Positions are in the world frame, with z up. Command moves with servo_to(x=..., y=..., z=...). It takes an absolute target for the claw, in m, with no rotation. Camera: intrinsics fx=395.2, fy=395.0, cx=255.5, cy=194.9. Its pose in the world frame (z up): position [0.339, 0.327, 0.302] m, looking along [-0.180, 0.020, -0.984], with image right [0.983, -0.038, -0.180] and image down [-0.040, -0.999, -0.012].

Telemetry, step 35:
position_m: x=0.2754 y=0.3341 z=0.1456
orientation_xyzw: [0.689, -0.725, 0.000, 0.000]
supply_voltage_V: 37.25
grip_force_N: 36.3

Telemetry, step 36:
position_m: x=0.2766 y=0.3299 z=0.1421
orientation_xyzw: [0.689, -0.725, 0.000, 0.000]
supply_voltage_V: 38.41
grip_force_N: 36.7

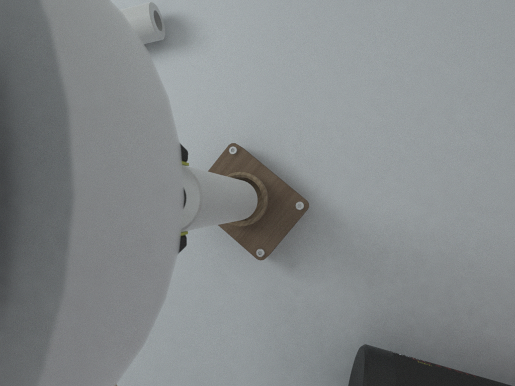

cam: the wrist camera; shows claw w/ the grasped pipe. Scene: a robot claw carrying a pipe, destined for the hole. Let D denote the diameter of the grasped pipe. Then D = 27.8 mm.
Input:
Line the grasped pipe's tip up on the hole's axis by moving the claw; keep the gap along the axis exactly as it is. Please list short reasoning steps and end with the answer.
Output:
Now at x=0.2766 y=0.3299 z=0.1421
Move by x=-0.0007 y=0.0007 z=0.0000
x: 0.2766 - 0.0007 = 0.2759
y: 0.3299 + 0.0007 = 0.3306
z: 0.1421 + 0.0000 = 0.1421
=> servo_to(x=0.2759, y=0.3306, z=0.1421)

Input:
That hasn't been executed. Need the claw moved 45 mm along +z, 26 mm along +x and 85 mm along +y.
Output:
servo_to(x=0.3026, y=0.4149, z=0.1871)

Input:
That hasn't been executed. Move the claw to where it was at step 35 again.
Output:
servo_to(x=0.2754, y=0.3341, z=0.1456)
